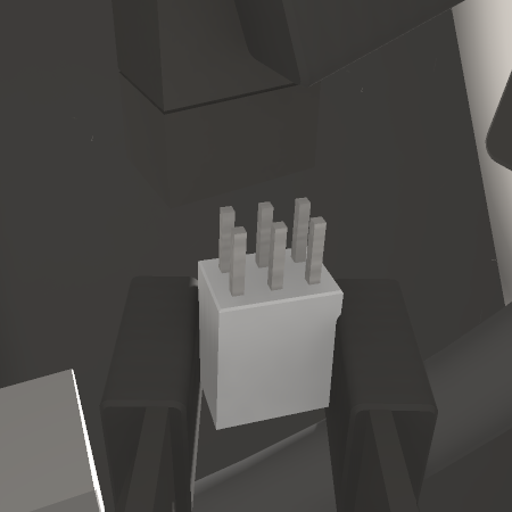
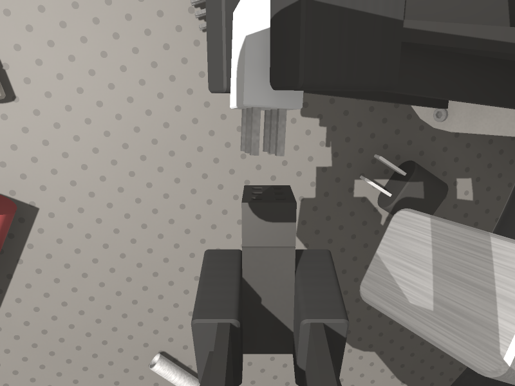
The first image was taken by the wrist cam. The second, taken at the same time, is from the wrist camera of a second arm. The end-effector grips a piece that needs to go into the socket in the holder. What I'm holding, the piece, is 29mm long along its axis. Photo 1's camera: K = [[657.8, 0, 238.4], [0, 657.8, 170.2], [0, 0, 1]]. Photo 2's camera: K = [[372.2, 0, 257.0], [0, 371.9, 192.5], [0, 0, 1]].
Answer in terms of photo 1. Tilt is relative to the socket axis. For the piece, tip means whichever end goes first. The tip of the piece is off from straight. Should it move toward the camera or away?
toward
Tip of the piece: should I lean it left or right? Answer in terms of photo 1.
Left.
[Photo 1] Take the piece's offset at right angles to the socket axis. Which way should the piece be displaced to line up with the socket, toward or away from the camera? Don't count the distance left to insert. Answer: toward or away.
toward
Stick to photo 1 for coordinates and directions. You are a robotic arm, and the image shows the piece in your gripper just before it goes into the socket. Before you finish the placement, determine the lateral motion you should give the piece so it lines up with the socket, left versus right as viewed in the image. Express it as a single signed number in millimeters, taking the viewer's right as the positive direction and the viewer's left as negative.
-6.2 mm
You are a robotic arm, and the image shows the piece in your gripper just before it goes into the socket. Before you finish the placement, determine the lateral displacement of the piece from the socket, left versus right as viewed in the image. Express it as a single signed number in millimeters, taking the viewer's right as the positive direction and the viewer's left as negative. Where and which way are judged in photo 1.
+6.2 mm
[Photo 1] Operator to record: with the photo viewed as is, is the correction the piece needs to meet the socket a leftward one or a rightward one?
Leftward
